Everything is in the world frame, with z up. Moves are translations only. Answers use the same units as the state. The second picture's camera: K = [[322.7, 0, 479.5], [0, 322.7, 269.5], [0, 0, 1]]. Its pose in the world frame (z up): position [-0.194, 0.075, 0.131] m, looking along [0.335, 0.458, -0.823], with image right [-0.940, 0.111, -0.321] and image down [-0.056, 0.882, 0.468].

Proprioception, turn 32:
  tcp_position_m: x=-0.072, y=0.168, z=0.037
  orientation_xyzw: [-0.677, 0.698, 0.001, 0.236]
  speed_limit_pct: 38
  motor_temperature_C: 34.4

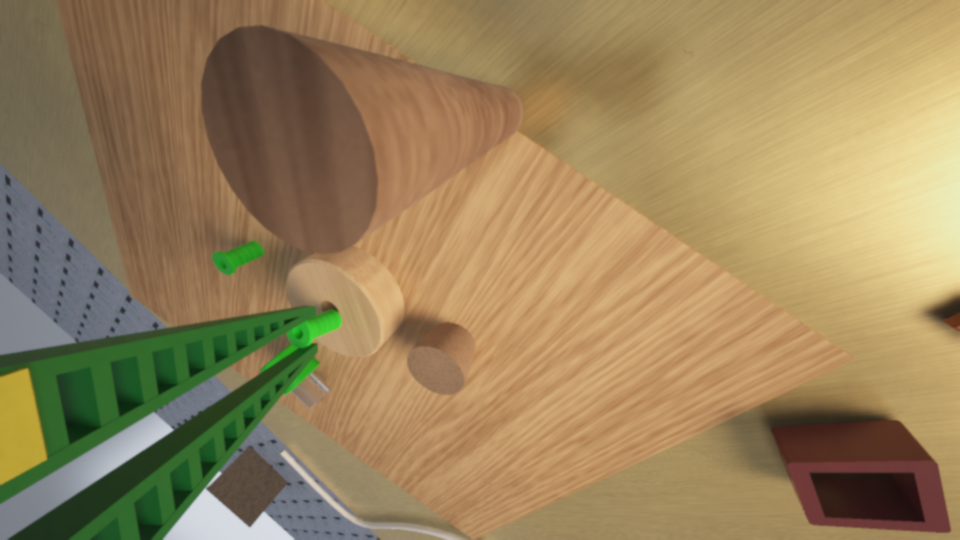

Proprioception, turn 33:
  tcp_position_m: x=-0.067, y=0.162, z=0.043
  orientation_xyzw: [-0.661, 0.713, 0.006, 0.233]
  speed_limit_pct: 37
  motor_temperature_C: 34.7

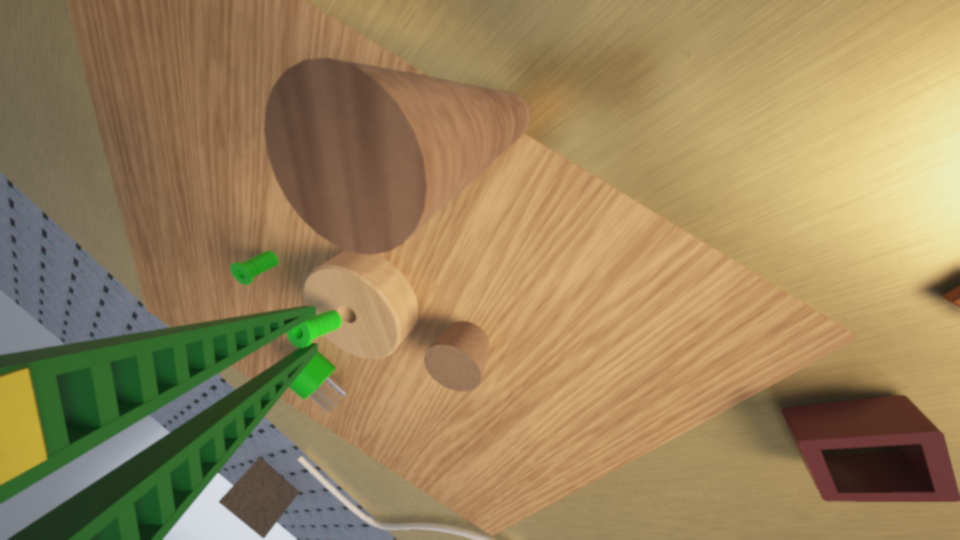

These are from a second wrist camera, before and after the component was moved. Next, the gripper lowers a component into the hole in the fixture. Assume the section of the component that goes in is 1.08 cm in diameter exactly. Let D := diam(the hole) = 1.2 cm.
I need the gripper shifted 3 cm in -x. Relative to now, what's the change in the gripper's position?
x=-0.030, y=0.000, z=0.000
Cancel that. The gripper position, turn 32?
x=-0.072, y=0.168, z=0.037
